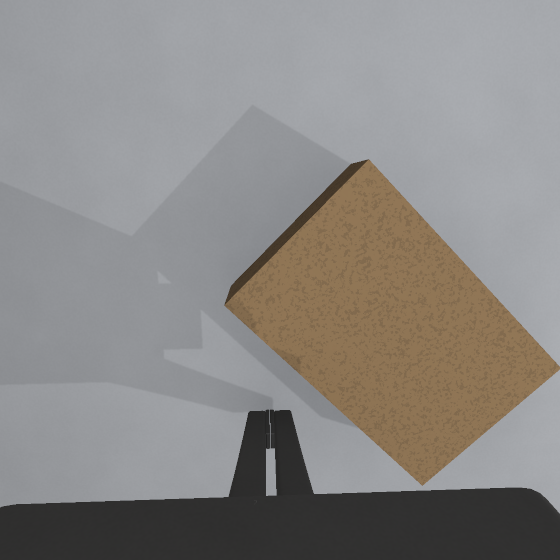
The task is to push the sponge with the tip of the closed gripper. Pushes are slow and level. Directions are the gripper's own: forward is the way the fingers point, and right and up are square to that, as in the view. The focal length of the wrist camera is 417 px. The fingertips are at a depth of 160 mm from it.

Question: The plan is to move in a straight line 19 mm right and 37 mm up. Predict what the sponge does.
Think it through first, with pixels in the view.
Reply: The push goes from (269, 416) to (320, 323).
In the view, it goes mostly up.
The center of mass is at (386, 324). Projected to the push's height, it's at (379, 316).
The push's line passes left of the center of mass.
Pushing up, left of the center of mass, turns it clockwise.
Answer: It slides, and turns clockwise by about 15° (seen from above).

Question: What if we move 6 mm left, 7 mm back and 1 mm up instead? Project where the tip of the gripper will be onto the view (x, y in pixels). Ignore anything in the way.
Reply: (252, 425)
